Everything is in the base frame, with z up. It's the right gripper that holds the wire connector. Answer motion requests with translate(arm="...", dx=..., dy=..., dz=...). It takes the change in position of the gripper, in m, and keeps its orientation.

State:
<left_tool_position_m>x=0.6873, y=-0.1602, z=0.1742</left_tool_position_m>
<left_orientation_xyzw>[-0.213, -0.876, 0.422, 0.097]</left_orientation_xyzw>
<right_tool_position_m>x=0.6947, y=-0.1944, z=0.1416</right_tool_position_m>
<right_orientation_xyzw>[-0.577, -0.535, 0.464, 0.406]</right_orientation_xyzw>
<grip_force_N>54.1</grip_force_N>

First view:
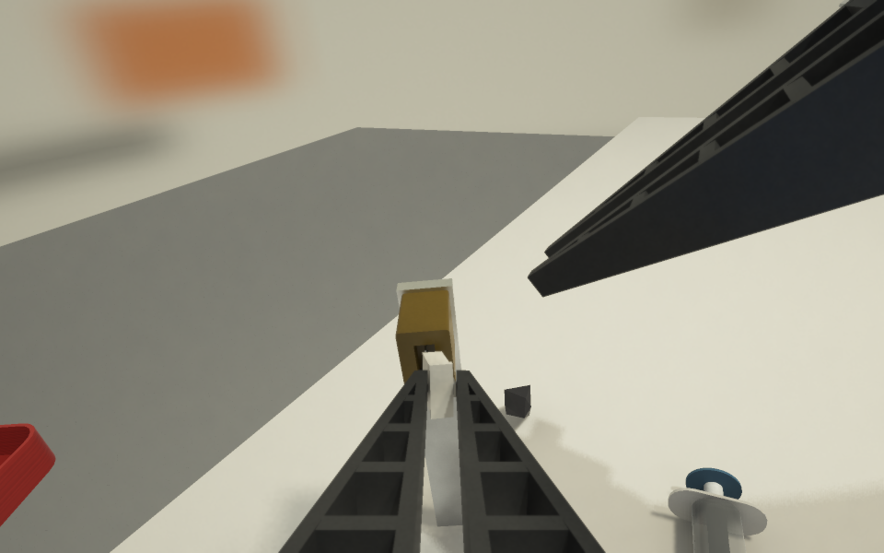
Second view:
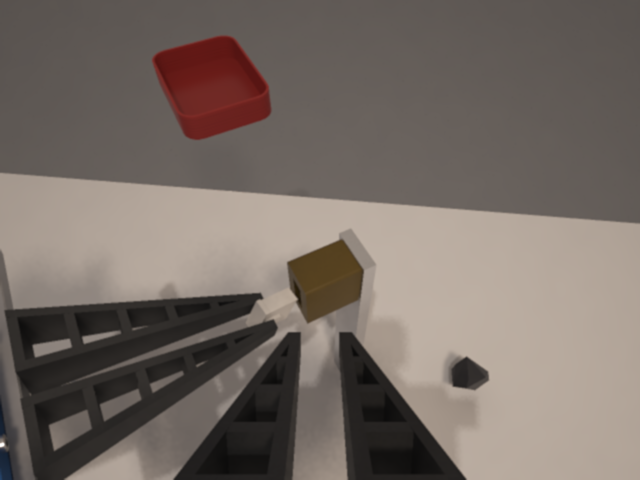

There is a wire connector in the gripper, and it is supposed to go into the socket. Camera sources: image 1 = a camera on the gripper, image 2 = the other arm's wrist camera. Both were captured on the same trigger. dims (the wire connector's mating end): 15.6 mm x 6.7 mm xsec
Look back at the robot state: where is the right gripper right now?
x=0.6947, y=-0.1944, z=0.1416
